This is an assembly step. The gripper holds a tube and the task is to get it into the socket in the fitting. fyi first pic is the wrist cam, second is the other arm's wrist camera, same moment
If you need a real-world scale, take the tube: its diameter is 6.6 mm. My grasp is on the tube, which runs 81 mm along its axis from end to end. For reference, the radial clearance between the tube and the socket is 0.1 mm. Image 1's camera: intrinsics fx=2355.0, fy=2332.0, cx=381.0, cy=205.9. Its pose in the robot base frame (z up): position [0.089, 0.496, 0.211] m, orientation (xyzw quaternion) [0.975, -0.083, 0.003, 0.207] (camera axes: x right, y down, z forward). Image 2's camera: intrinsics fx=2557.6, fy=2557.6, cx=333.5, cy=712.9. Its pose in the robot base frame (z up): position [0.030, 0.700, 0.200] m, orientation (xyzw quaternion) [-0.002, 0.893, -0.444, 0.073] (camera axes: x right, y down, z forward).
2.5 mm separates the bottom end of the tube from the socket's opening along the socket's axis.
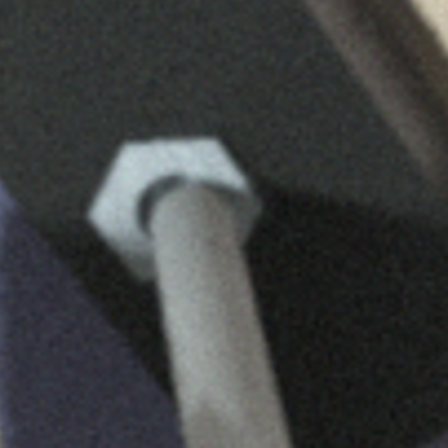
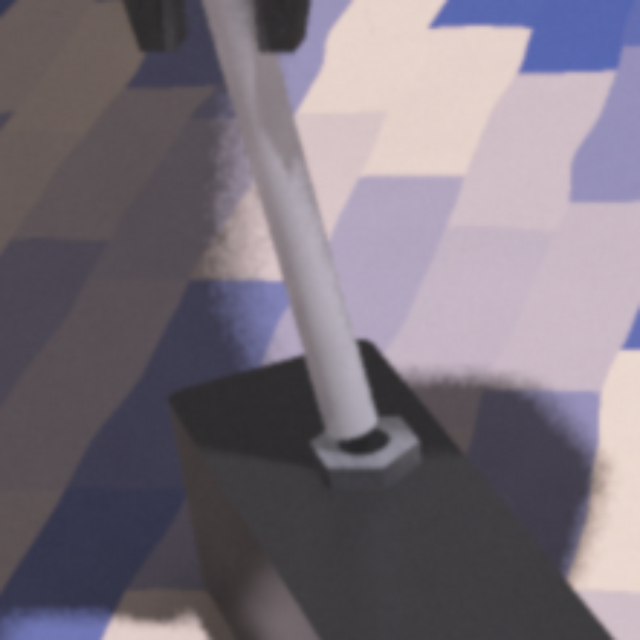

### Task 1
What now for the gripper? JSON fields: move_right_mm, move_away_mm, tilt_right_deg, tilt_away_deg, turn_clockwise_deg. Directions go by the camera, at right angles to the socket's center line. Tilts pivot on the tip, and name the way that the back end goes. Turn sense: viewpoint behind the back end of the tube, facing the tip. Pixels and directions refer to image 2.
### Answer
{"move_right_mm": 1.3, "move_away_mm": -0.4, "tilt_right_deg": 7, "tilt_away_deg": -1, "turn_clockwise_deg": 0}
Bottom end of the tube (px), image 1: (191, 223)
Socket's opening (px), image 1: (176, 211)
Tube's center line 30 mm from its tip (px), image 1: (225, 388)
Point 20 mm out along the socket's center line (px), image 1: (165, 319)
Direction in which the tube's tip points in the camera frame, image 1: [-0.15, -0.38, 0.91]
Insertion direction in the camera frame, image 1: [-0.04, -0.40, 0.91]
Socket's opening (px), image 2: (364, 441)
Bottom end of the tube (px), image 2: (351, 424)
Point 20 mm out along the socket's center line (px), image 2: (344, 302)
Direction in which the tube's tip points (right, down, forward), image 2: [0.24, 0.78, 0.58]
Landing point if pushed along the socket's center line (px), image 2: (354, 441)
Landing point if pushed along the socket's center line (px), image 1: (192, 211)
